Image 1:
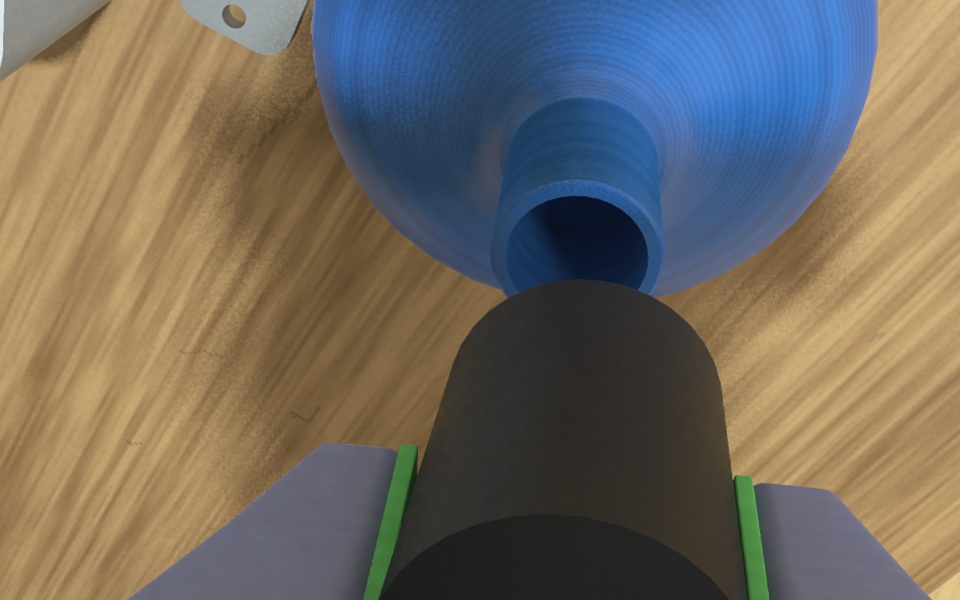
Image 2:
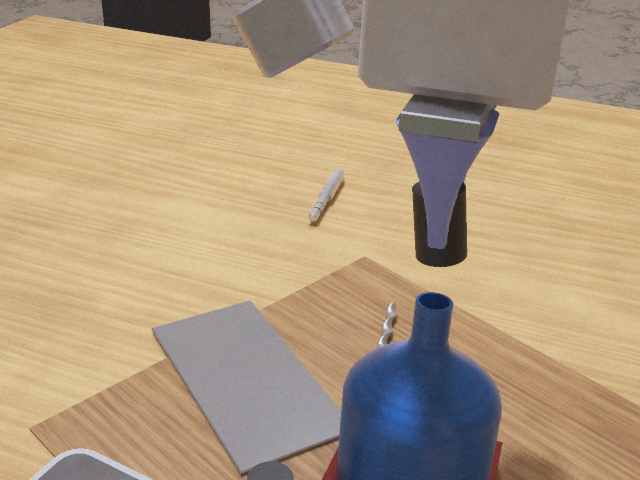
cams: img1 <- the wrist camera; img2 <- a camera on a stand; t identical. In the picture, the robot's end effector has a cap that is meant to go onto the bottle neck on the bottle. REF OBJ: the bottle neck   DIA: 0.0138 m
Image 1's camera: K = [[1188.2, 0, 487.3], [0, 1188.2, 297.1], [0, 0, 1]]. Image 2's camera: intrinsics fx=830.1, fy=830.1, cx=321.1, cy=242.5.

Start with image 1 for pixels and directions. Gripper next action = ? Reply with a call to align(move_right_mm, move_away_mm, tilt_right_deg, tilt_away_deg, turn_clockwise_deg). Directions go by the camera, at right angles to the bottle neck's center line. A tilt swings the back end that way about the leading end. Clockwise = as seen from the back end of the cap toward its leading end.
align(-1.0, -0.1, 2, 8, 0)
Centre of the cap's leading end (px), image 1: [583, 402]
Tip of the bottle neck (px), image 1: [576, 258]
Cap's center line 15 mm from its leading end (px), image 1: [571, 536]
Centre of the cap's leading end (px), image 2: [441, 255]
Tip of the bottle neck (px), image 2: [434, 301]
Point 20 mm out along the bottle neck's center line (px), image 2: [441, 252]
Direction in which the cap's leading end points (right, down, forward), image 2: [0.10, 0.89, 0.44]
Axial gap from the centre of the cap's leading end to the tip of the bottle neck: 18 mm
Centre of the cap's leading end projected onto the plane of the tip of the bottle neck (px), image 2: [435, 299]
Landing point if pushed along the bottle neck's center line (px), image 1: [589, 261]
